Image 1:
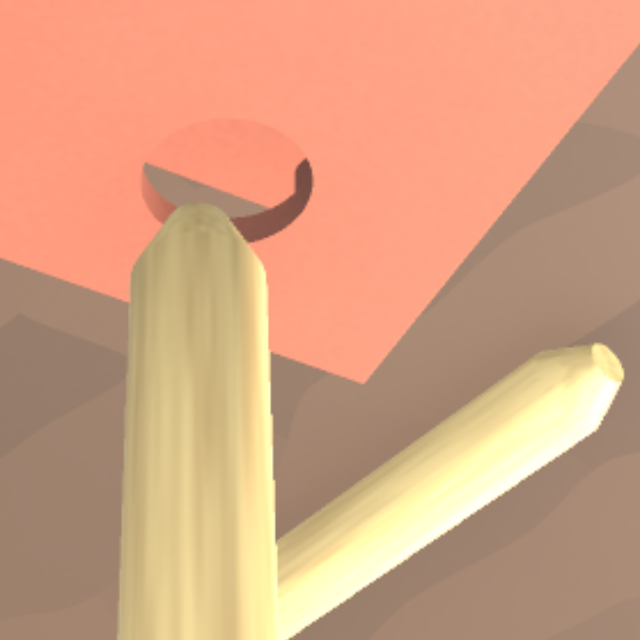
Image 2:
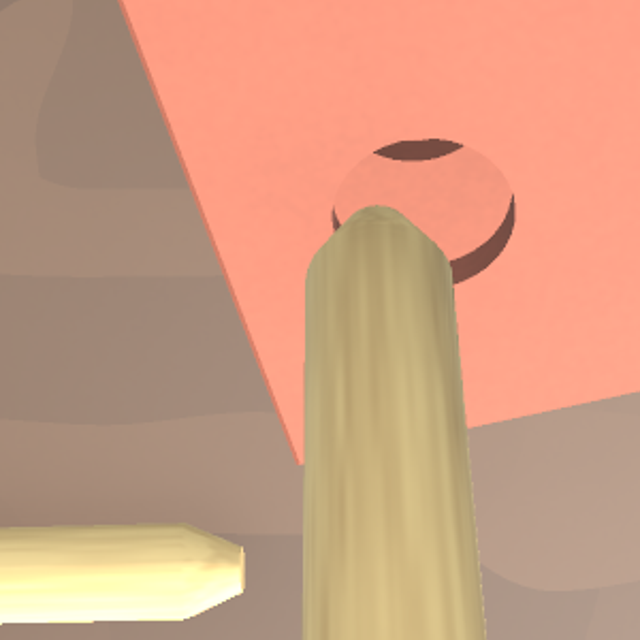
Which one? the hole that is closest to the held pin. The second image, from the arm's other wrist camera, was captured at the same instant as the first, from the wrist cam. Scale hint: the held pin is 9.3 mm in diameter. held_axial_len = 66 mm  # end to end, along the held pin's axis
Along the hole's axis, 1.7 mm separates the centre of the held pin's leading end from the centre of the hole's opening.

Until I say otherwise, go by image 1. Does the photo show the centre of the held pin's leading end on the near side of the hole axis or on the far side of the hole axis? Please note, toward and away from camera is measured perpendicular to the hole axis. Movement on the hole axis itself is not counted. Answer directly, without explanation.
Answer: far side
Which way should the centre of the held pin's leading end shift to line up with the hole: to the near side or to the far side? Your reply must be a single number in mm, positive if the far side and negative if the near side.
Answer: -2.4
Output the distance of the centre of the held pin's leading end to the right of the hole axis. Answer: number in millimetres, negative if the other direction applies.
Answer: -2.0
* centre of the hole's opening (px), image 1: (226, 183)
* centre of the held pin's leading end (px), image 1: (198, 225)
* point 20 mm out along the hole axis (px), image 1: (230, 398)
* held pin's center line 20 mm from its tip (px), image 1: (198, 444)
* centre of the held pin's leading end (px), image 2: (377, 232)
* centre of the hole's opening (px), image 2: (423, 216)
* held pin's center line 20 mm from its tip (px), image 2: (385, 434)
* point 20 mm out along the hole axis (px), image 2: (438, 412)
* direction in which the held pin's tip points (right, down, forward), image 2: [-0.02, -0.57, 0.82]
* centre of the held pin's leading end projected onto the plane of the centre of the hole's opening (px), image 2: (376, 217)
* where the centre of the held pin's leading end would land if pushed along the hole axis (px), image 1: (198, 208)
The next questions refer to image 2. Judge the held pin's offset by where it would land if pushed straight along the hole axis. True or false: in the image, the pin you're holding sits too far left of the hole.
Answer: True
